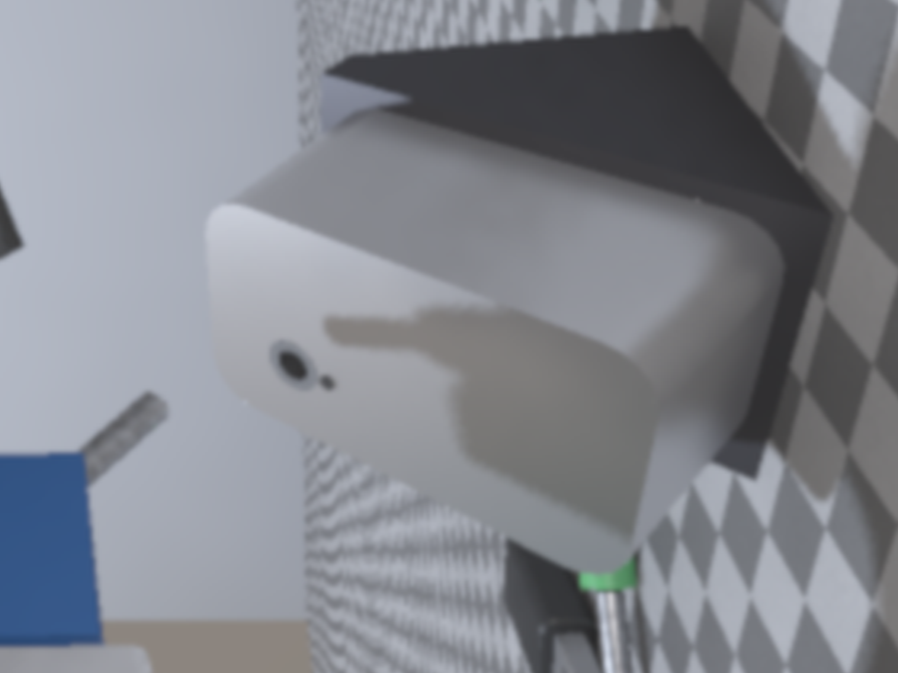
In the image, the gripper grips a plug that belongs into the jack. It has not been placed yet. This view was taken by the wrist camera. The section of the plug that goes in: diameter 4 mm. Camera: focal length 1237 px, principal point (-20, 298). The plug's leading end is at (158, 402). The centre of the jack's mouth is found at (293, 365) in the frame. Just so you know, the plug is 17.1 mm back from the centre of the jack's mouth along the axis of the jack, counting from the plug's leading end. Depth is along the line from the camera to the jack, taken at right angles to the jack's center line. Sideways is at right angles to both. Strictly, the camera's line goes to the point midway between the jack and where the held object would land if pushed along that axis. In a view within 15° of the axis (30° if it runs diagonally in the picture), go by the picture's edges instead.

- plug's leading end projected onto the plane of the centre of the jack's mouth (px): (251, 329)
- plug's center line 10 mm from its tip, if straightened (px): (99, 449)
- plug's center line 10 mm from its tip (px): (101, 452)
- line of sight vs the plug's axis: 59°
